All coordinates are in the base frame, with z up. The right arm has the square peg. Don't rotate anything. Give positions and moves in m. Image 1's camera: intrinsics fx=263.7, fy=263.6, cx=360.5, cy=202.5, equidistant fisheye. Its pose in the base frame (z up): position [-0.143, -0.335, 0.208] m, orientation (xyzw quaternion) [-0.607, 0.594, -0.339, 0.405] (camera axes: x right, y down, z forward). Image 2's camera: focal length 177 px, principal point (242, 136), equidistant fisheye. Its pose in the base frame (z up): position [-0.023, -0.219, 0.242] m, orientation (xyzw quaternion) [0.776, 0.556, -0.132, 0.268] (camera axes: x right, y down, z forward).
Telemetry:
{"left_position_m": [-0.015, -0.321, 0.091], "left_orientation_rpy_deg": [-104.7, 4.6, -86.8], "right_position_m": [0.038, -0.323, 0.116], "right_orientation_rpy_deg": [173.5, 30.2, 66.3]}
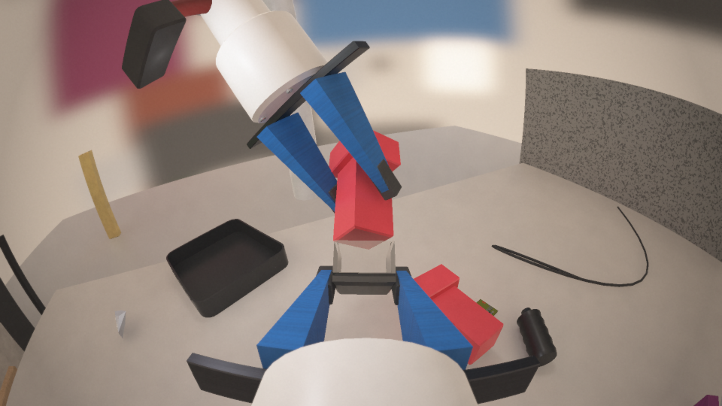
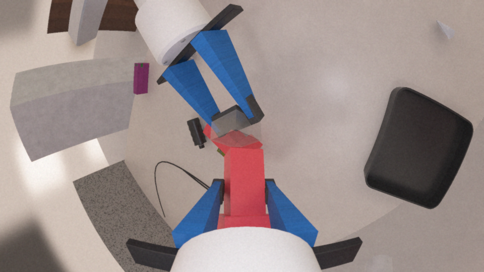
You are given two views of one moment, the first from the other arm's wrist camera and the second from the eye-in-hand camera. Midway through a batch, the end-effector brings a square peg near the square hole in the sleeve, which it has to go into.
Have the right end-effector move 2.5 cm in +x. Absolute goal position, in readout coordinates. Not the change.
[0.063, -0.323, 0.116]
